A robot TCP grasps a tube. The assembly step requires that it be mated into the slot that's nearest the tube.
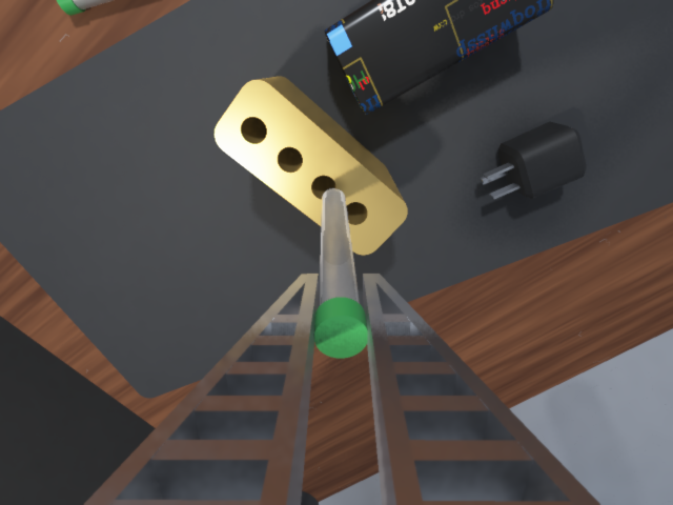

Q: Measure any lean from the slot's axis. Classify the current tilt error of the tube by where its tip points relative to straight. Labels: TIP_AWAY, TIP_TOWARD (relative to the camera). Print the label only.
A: TIP_TOWARD
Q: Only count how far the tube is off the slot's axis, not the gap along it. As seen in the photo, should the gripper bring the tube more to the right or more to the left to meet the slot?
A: It should bring it more to the left.
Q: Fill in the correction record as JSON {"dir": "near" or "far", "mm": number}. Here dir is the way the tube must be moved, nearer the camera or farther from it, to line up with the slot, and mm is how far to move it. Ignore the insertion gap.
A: {"dir": "near", "mm": 2.2}
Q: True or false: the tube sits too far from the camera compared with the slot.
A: True
